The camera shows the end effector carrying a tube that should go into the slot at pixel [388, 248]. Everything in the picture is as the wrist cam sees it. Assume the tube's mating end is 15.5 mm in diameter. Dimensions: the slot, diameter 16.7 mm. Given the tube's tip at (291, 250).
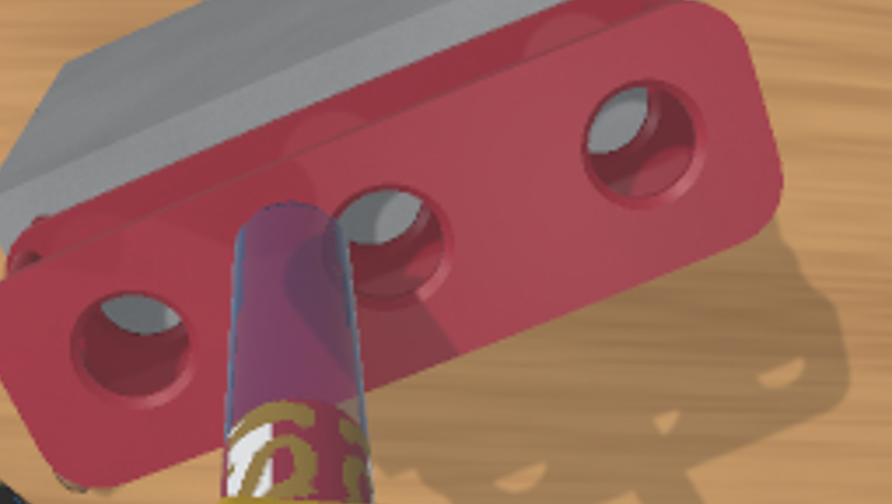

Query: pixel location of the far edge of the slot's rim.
(399, 300)
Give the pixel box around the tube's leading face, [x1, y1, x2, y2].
[240, 203, 342, 295]
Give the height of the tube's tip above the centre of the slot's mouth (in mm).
10 mm
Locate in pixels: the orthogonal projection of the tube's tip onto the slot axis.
(396, 274)
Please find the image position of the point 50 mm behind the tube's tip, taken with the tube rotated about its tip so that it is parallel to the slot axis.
(310, 420)
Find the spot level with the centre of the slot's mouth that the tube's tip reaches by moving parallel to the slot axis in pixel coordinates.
(288, 225)
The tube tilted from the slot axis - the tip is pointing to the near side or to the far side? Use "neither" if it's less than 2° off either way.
near side
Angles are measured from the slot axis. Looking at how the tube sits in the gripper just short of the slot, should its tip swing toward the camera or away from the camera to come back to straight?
Its tip should swing 8° away from the camera.
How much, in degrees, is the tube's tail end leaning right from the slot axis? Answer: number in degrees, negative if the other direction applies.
-3
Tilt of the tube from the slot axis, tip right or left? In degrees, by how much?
right, 3°
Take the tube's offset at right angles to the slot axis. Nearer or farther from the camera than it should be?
nearer
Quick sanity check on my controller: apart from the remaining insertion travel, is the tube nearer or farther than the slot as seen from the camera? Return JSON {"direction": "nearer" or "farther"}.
{"direction": "nearer"}
